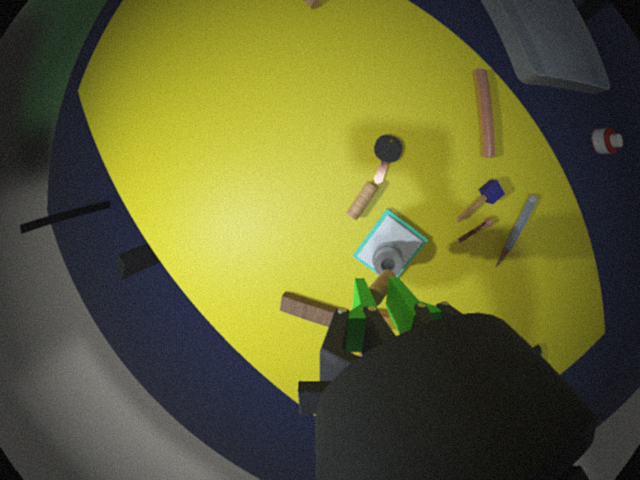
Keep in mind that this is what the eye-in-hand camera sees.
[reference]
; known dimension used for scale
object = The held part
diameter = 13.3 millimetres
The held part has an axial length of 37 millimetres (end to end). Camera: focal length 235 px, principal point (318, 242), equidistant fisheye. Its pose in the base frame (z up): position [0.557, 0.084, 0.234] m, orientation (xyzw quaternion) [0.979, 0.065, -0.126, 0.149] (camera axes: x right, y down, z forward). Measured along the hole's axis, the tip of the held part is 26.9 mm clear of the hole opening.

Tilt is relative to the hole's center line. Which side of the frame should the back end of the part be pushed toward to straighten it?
Right
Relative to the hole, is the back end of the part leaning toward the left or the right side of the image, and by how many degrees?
Toward the left side, 16.4 degrees
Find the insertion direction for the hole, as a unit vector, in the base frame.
[0.00, 0.00, -1.00]
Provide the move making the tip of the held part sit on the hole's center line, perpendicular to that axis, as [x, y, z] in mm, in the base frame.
[0.0, 0.0, 0.0]
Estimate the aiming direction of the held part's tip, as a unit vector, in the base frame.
[0.28, 0.03, -0.96]
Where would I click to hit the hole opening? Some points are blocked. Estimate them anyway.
(388, 265)
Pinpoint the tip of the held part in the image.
(388, 277)
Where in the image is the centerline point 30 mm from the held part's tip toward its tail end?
(376, 293)
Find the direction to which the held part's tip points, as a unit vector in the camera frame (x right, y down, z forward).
[0.53, -0.25, 0.81]
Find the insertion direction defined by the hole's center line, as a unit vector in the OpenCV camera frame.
[0.27, -0.27, 0.92]
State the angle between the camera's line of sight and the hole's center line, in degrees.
21.3°
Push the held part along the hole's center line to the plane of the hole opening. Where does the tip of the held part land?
(388, 265)
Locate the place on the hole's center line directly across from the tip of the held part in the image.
(388, 277)
